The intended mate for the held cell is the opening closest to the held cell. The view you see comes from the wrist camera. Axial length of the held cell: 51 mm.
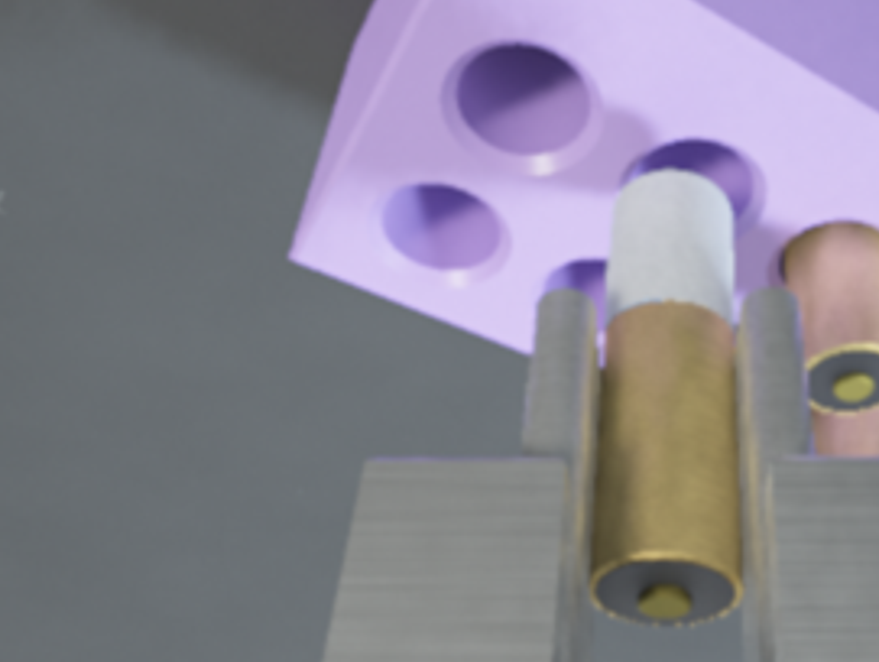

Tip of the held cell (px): [671, 215]
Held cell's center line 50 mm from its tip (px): [664, 595]
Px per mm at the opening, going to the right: 7.7
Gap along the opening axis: 10 mm
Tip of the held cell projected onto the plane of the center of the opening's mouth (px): [670, 161]
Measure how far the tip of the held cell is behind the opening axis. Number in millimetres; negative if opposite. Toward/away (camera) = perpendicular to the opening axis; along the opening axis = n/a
-6
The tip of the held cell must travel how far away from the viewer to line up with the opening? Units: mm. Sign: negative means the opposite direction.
6
